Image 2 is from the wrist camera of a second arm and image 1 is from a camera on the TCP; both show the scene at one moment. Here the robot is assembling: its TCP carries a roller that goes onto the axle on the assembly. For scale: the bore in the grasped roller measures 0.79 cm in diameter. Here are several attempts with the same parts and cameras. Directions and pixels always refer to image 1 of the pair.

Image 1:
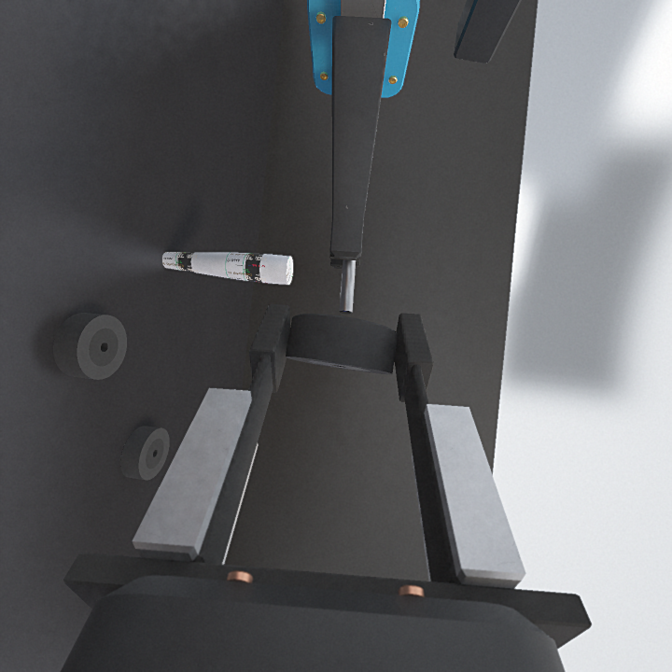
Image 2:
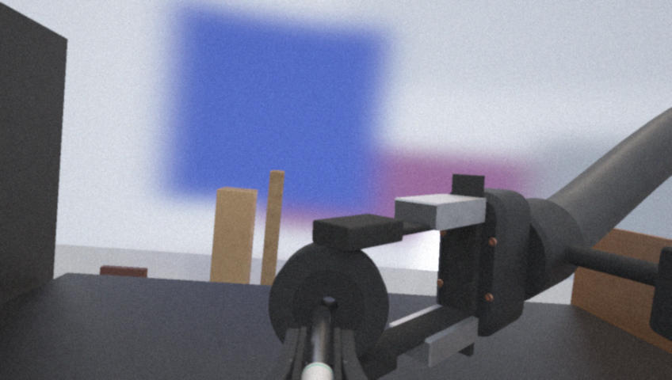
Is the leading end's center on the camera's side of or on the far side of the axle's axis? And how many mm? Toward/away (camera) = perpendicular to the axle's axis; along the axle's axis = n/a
2.5 mm to the camera's side
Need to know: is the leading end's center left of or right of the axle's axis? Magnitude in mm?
0.1 mm right
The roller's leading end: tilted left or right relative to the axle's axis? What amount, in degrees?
5° right

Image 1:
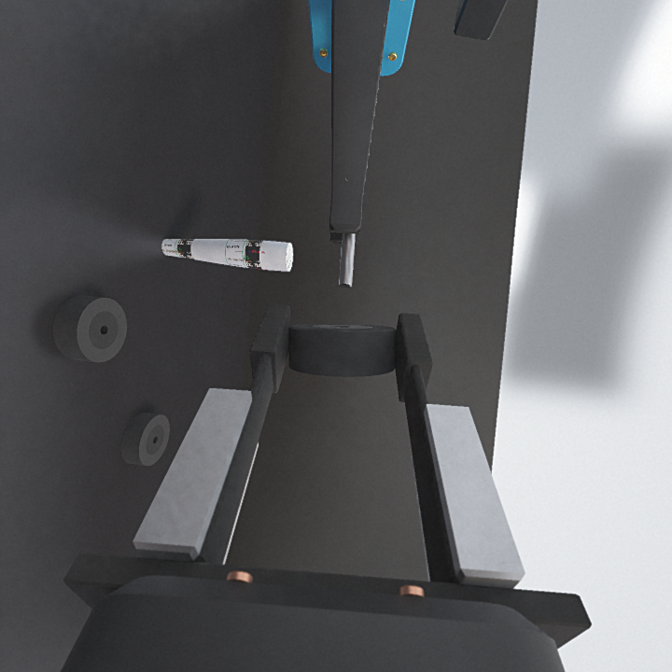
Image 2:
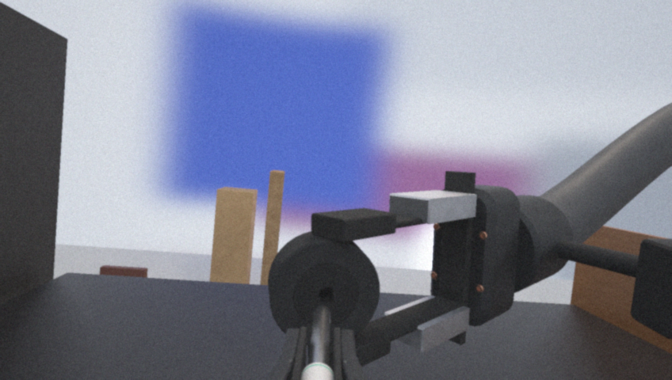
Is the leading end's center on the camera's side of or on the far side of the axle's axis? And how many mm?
1.4 mm to the camera's side
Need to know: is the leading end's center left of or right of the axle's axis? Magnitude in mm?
0.0 mm
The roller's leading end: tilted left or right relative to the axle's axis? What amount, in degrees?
3° left

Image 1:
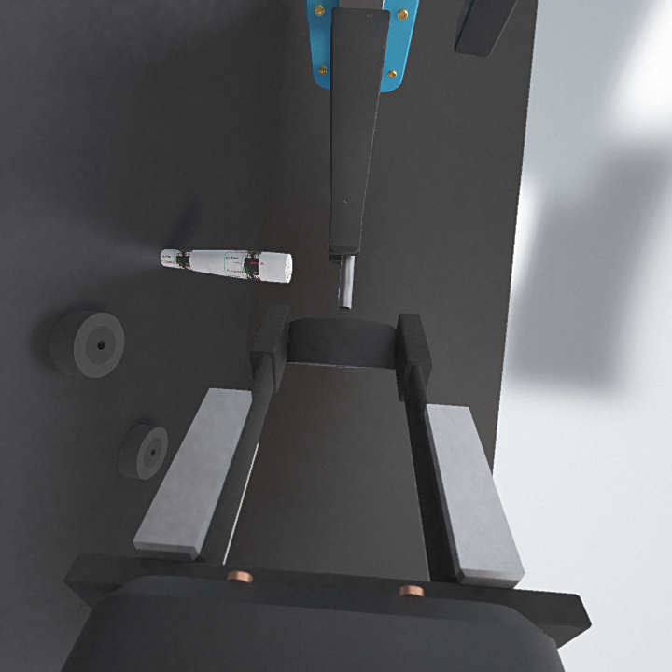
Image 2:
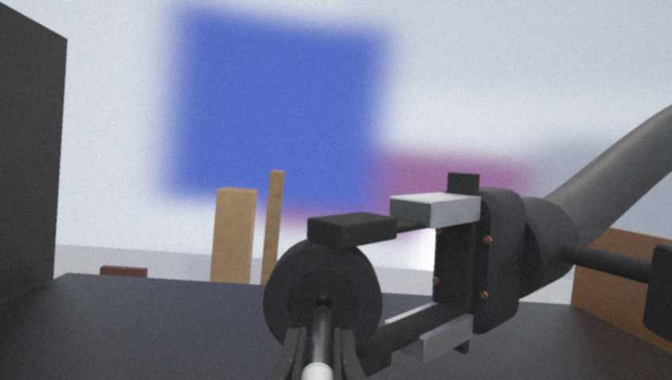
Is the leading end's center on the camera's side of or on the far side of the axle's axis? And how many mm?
0.0 mm
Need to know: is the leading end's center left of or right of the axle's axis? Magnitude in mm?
0.0 mm
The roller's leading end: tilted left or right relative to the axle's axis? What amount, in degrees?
0°

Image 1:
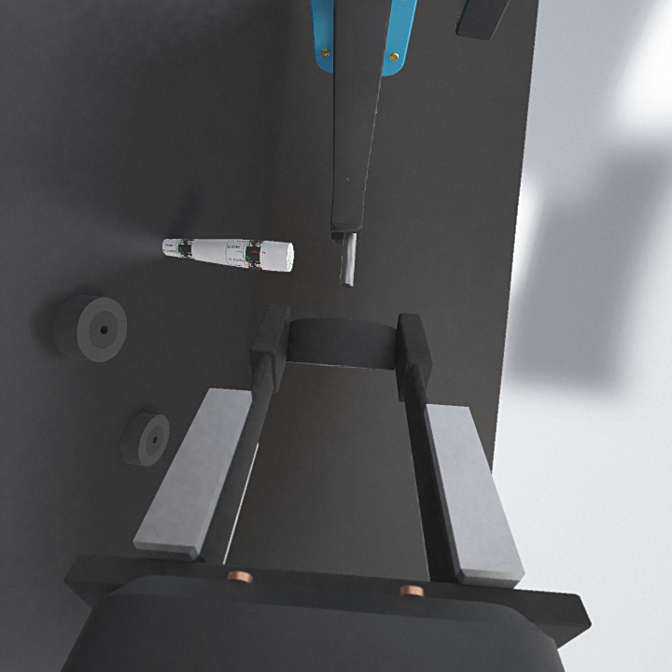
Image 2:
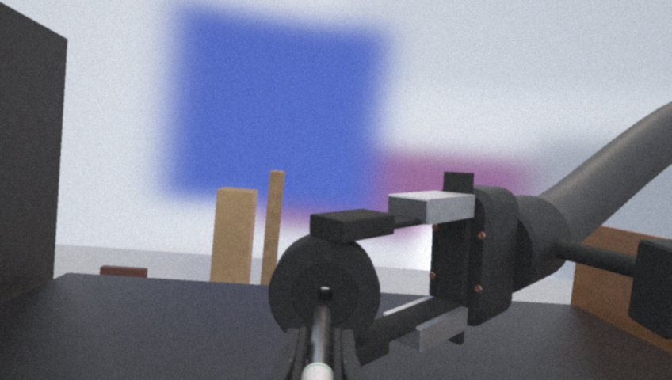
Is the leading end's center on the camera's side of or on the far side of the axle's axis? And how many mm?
0.5 mm to the camera's side
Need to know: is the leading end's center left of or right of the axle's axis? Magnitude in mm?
0.0 mm
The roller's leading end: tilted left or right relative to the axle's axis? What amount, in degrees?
0°

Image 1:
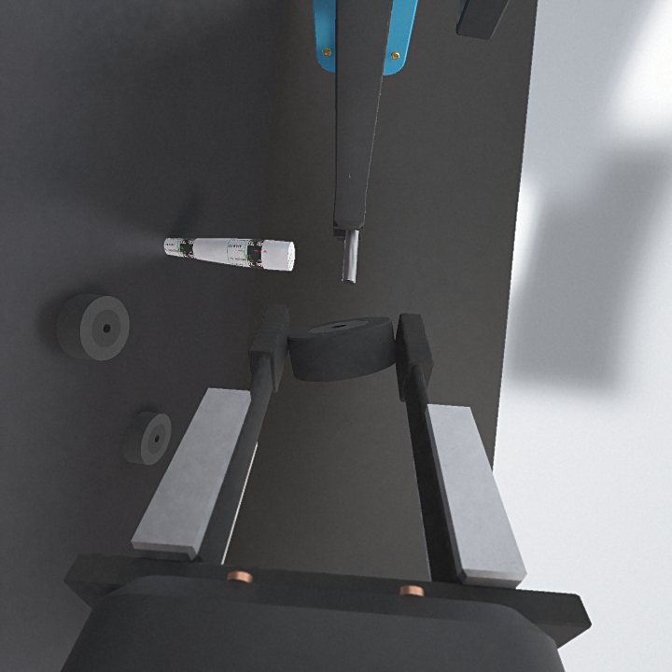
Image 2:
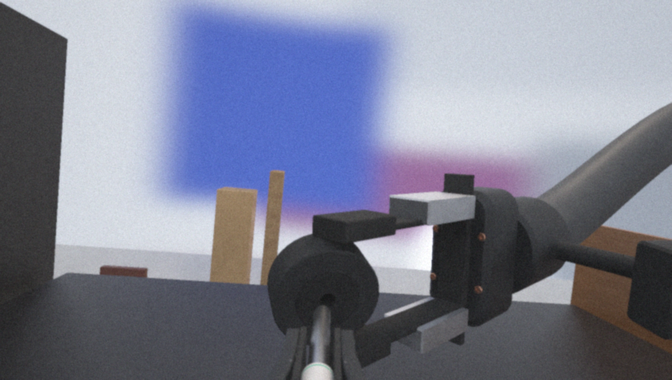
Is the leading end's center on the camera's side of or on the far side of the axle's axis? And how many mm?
2.0 mm to the camera's side
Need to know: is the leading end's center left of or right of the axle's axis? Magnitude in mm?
3.5 mm left
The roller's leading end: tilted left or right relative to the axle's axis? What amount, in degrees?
13° left

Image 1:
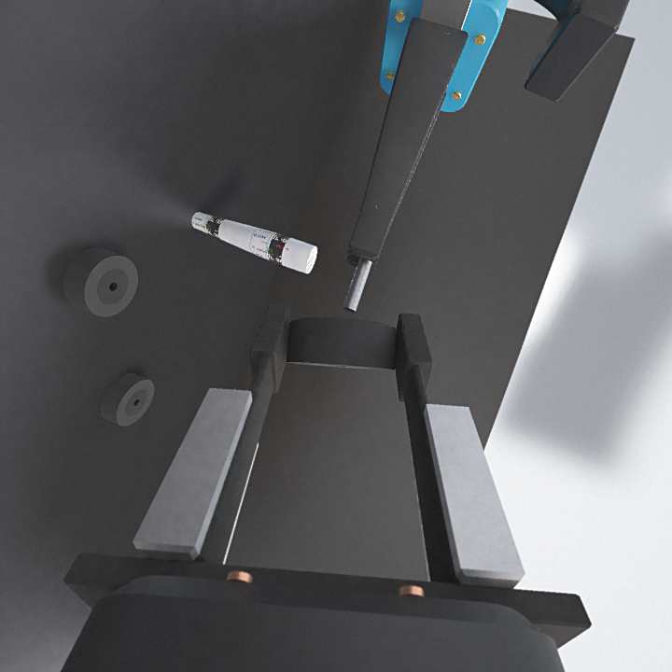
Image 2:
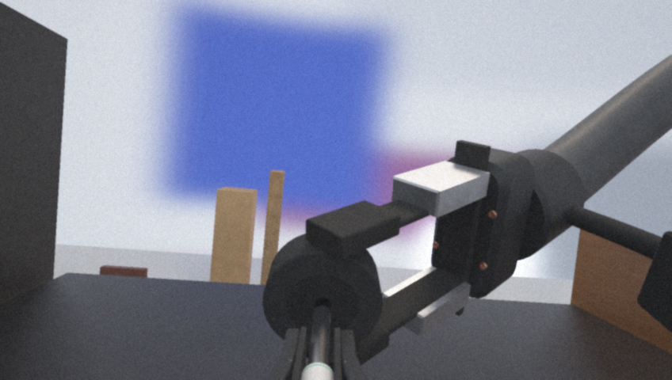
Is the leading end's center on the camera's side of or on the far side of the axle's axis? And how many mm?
0.1 mm to the far side
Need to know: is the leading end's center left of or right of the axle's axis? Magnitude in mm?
0.1 mm left
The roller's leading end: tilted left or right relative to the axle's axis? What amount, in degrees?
15° left
